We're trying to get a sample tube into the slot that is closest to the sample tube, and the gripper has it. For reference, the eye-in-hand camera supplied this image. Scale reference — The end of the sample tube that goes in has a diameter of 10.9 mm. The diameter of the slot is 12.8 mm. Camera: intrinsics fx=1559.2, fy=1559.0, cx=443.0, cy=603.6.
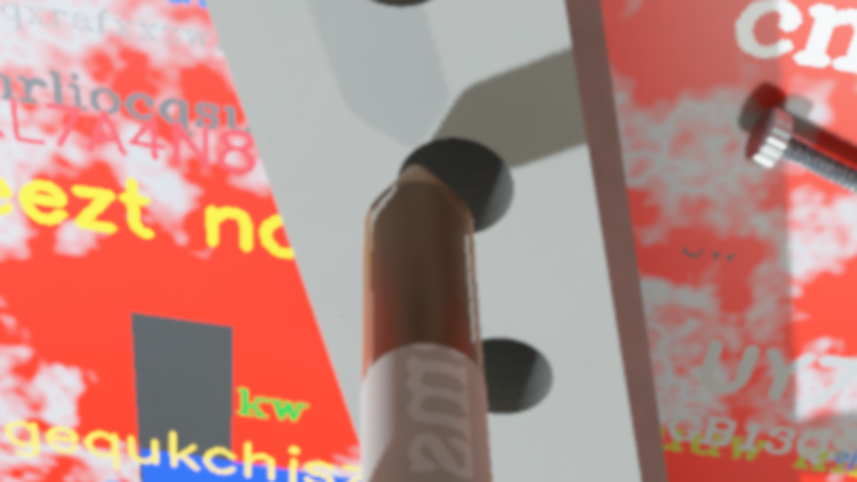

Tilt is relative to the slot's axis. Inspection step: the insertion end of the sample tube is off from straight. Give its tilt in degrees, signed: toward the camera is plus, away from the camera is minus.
-6°
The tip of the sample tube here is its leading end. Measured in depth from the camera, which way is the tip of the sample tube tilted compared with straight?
Away from the camera
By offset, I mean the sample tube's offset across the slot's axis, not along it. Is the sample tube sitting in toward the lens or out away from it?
in
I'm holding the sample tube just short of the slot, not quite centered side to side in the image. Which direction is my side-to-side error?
Leftward.
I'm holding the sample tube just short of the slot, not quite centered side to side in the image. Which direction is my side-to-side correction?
Rightward.
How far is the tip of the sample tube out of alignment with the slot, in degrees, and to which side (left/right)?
6 degrees, left
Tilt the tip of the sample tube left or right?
Right
